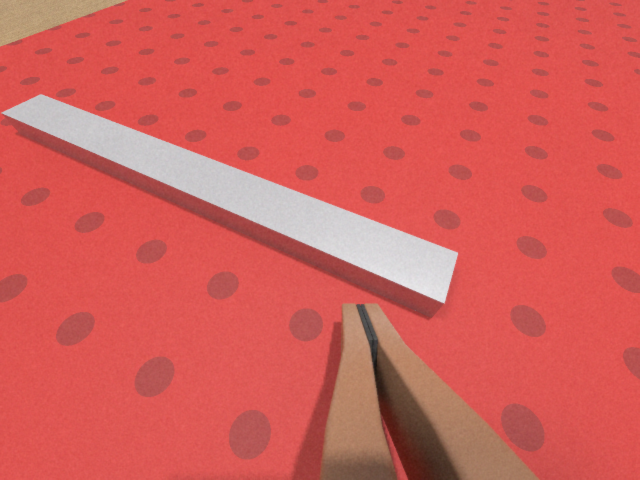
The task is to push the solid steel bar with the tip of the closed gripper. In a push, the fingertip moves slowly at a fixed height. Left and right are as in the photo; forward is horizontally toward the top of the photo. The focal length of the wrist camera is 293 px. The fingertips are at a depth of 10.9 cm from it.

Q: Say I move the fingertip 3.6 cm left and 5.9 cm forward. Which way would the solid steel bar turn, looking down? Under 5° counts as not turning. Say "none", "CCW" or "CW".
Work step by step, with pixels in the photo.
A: The push goes from (359, 328) to (275, 209).
In the photo, it goes mostly up.
The center of mass is at (191, 180).
The push's line passes right of the center of mass.
Pushing up, right of the center of mass, turns it counterclockwise.
Answer: CCW
